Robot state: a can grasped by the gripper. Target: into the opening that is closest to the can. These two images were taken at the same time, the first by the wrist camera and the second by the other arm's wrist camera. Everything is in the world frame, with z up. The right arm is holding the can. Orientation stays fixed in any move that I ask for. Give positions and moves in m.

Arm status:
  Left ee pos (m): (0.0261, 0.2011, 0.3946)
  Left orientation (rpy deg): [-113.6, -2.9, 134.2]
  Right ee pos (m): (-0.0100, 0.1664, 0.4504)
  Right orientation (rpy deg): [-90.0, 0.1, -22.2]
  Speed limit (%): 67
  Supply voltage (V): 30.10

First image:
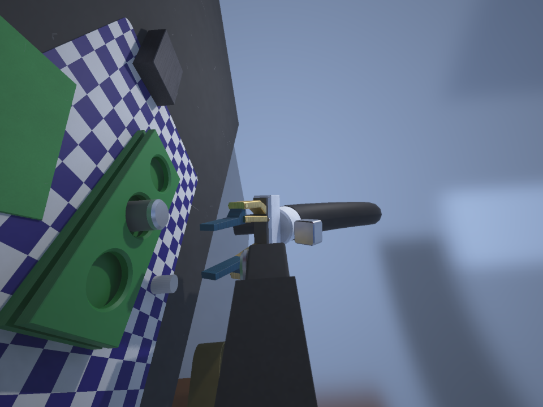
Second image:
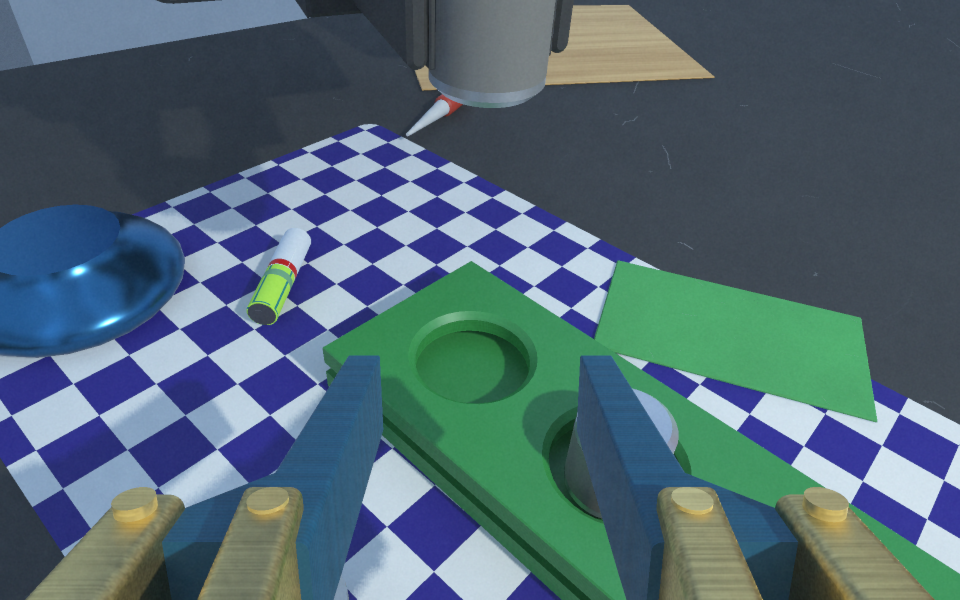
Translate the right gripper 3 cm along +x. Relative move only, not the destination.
(0.0300, 0.0000, 0.0000)
